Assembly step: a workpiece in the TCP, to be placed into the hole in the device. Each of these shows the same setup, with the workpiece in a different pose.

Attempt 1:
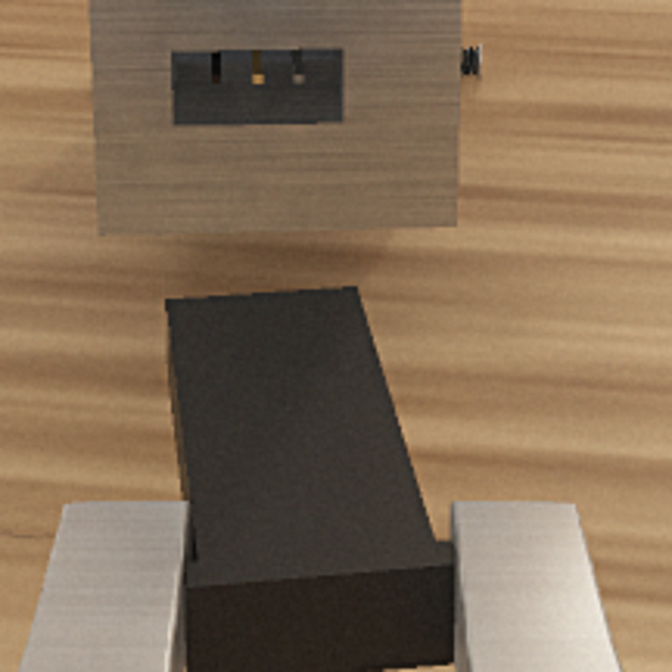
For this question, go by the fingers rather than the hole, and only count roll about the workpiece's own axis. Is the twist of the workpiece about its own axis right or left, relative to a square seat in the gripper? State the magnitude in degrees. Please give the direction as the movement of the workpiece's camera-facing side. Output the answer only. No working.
0°

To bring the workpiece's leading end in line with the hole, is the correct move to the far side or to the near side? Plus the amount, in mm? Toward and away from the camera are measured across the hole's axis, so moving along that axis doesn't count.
Near side, 6.9 mm

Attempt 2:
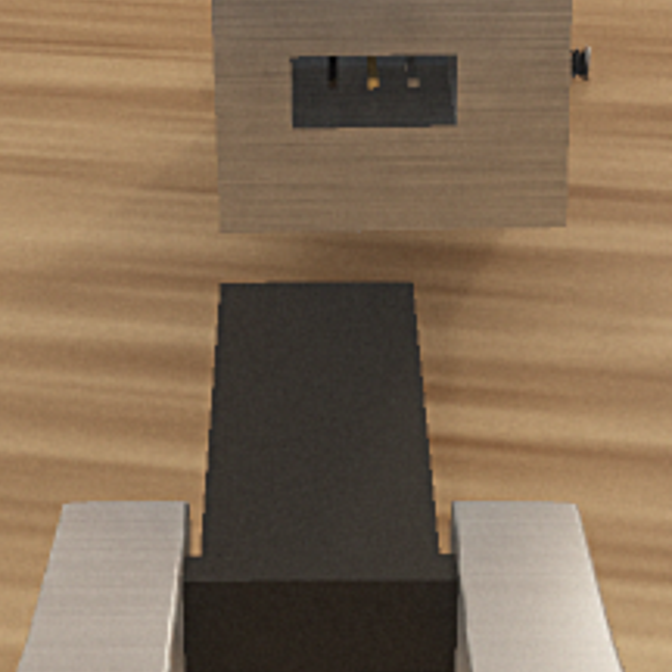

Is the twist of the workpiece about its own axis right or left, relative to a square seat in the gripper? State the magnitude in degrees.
0°

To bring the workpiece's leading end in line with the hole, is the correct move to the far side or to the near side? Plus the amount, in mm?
Near side, 3.5 mm

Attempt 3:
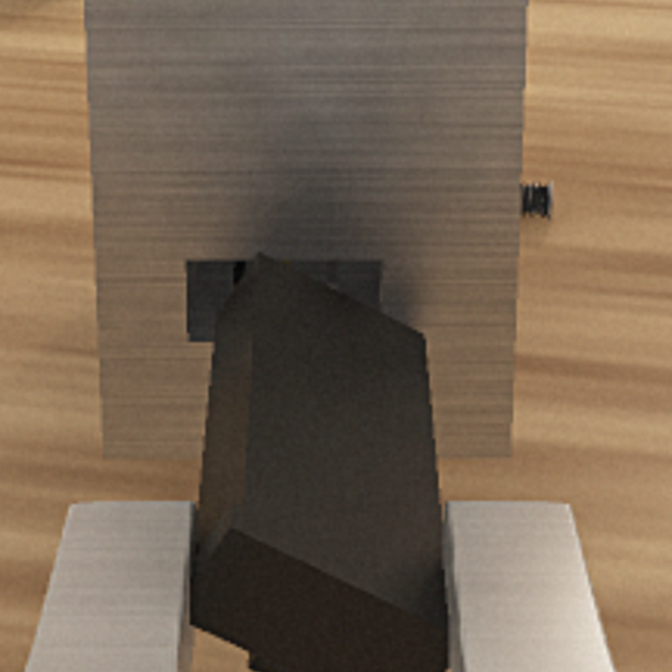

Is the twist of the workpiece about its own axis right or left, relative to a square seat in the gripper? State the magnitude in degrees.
Right, 30°

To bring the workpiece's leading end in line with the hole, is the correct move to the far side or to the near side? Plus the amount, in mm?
Near side, 1.1 mm

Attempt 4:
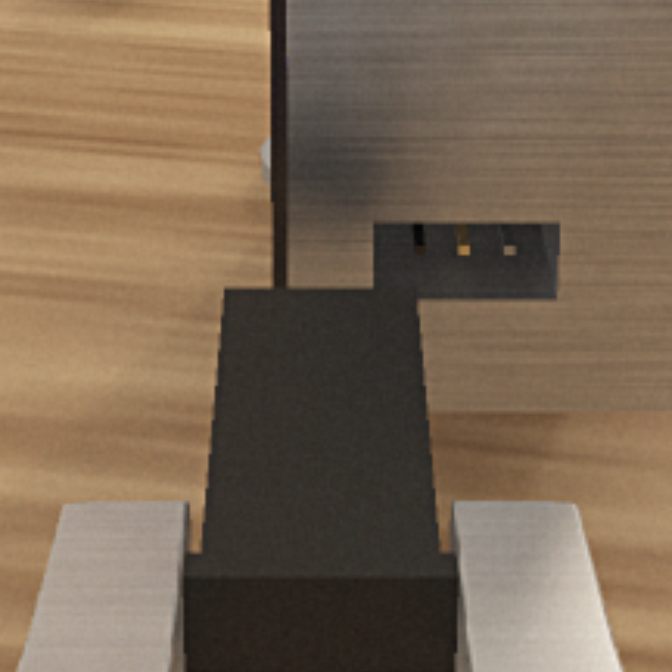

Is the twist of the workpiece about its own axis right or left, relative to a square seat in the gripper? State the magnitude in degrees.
0°

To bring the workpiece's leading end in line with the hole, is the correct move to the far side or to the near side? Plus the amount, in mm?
Far side, 0.9 mm
